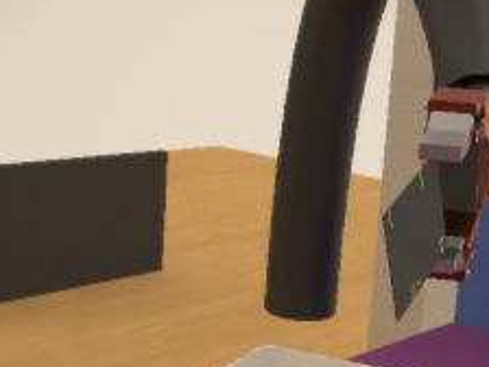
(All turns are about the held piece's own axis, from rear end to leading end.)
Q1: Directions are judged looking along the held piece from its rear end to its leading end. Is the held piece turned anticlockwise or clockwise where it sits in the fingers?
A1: clockwise
